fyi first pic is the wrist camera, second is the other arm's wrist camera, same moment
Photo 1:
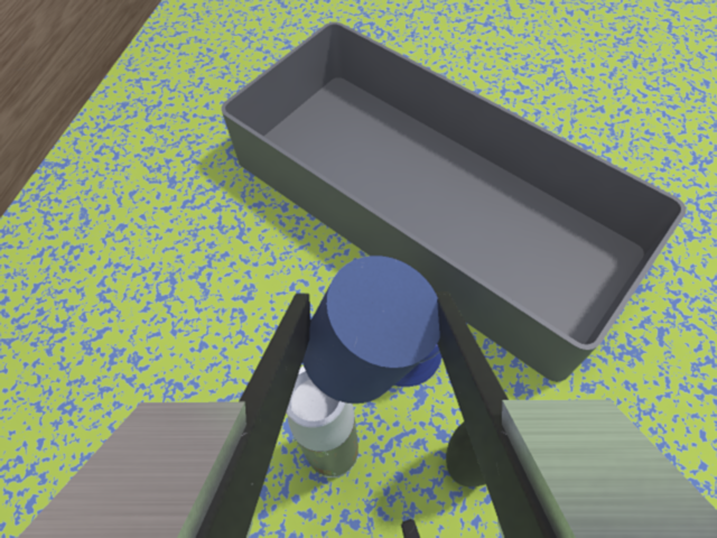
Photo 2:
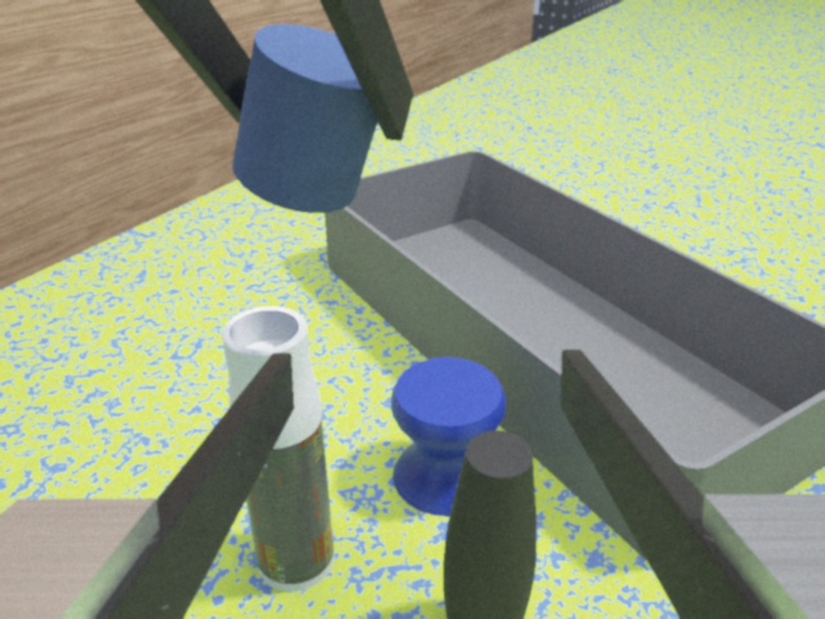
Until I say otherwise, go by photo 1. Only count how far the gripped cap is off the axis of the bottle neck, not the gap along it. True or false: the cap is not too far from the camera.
True
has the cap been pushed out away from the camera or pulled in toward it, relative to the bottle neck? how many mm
pulled in toward the camera, 6 mm
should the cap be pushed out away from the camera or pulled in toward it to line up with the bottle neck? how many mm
pushed out away from the camera, 6 mm
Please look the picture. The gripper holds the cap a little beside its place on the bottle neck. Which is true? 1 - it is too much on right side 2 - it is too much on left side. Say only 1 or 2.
1
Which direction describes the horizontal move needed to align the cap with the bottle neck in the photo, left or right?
Left
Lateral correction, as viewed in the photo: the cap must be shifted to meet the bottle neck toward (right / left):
Left
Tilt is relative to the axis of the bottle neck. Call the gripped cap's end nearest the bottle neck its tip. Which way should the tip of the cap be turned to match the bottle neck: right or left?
Right
